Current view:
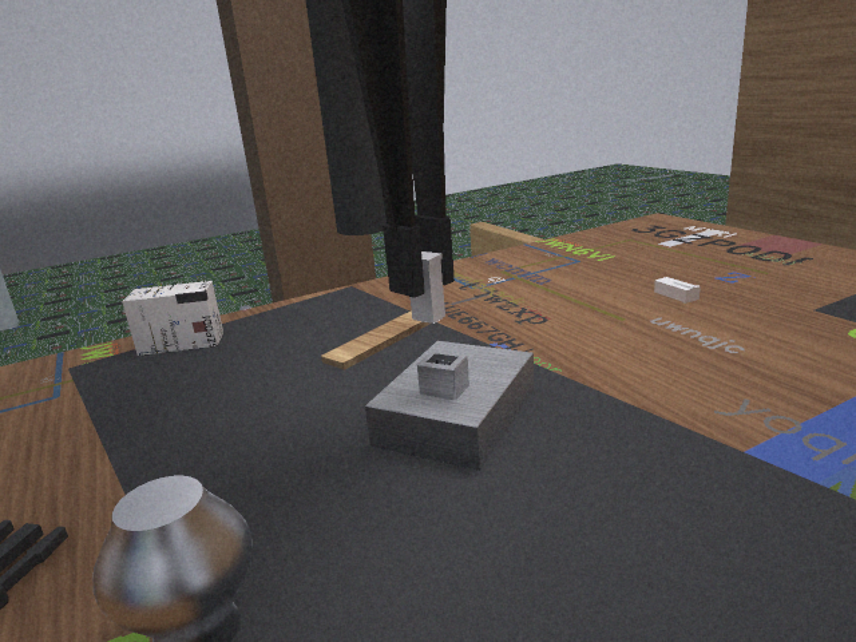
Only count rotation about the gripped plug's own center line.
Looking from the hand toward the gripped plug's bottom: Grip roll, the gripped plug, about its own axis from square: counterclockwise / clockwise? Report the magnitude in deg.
9 degrees counterclockwise

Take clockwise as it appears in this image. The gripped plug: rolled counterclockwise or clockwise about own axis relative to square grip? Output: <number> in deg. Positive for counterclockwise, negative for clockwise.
9
